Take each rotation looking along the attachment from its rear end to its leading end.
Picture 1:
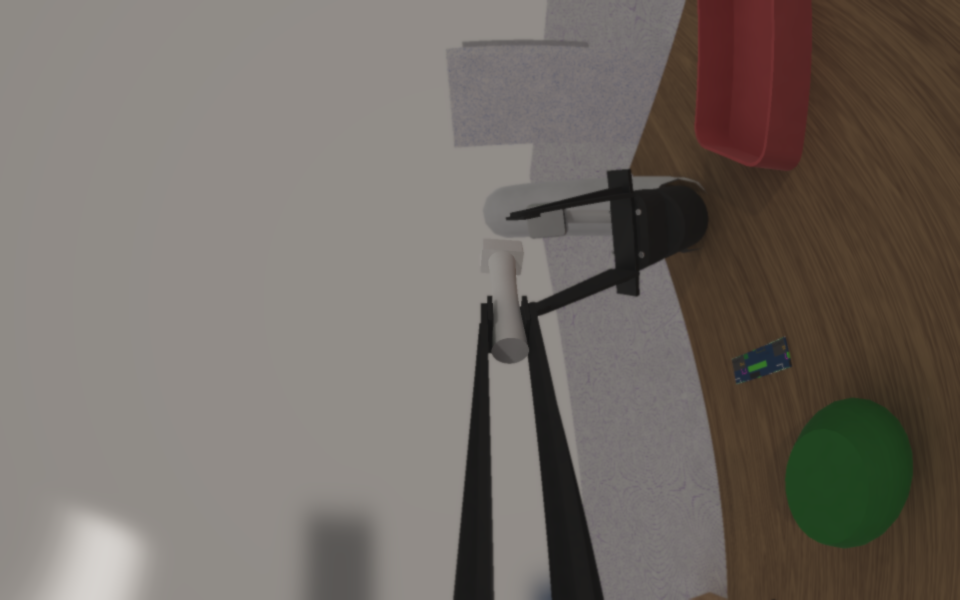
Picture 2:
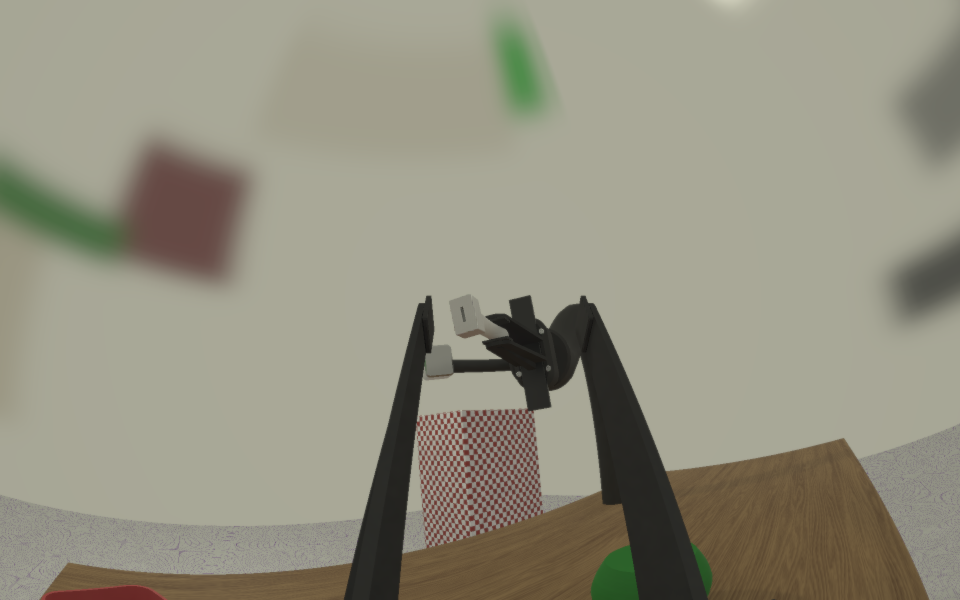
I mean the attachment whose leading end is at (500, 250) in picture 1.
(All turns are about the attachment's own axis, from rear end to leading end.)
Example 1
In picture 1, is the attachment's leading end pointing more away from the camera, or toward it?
away
